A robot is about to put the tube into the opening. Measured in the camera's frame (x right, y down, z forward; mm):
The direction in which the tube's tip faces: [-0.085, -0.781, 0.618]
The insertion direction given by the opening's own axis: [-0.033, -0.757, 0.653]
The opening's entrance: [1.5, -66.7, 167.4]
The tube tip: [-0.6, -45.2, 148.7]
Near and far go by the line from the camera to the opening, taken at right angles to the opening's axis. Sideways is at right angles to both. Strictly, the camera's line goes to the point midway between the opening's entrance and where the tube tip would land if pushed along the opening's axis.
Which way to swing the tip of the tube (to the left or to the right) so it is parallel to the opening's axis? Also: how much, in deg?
3 degrees right
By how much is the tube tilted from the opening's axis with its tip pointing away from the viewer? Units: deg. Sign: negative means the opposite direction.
-3
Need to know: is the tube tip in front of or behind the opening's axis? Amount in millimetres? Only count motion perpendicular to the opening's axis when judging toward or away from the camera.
0.3 mm in front
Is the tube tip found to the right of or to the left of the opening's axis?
Left
